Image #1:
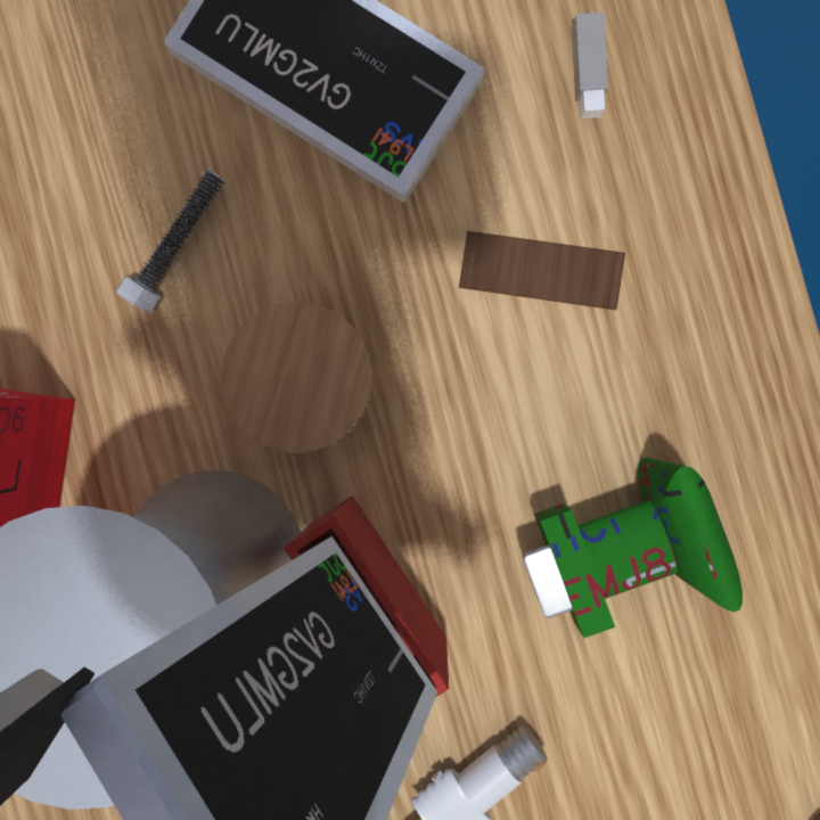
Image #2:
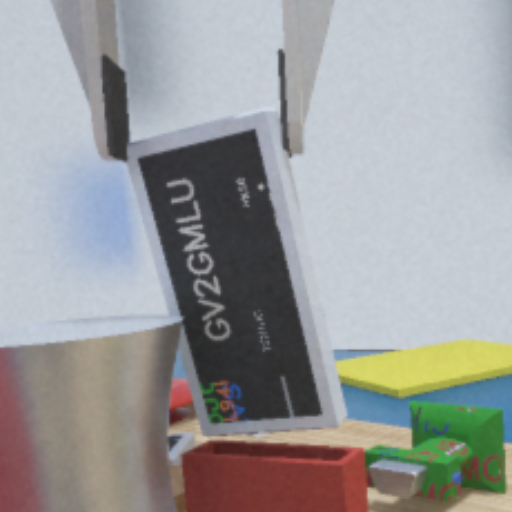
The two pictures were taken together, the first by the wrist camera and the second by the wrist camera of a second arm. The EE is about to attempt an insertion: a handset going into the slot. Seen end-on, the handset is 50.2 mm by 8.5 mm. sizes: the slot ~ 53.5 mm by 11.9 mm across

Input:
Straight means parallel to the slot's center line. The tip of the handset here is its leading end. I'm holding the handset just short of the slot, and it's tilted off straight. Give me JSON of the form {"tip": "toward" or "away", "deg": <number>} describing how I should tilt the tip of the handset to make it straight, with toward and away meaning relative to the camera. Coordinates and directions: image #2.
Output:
{"tip": "toward", "deg": 4.7}
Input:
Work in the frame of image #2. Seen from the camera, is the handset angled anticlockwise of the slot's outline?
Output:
Yes
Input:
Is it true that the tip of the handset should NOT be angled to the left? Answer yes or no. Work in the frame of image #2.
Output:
no
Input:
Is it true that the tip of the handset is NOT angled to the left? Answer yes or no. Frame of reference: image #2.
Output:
yes
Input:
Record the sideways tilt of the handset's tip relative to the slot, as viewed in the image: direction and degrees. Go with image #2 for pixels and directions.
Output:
Right, 8.7°
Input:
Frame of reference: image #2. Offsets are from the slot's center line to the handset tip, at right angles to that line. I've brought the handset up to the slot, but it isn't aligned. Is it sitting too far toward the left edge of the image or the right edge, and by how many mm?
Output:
The right edge, 1.6 mm
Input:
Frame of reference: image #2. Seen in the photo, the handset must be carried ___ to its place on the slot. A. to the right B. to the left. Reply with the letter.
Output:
B
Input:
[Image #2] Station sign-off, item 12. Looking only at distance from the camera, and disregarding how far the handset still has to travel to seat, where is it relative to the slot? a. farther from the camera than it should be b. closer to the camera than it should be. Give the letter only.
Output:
a
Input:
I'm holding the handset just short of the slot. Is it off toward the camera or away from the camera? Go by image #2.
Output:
It's off away from the camera.
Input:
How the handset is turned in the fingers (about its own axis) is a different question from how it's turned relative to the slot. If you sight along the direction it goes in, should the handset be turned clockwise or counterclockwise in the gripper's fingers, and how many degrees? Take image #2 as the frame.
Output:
Counterclockwise, 21.1 degrees
